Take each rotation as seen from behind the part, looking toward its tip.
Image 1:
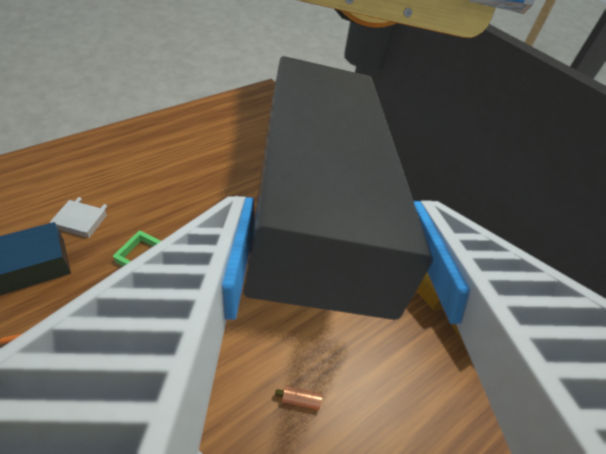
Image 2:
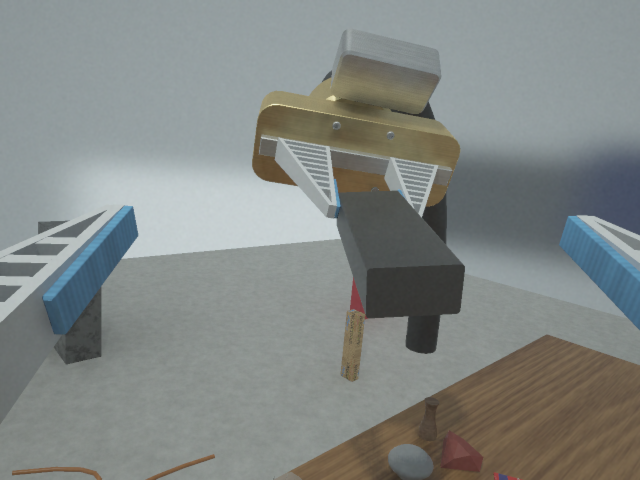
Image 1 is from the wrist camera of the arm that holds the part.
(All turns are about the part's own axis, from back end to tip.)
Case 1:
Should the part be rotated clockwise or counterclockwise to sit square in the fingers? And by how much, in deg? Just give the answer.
Counterclockwise, 11.3°
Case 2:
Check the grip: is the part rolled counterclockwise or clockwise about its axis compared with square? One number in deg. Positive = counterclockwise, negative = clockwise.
-11.3
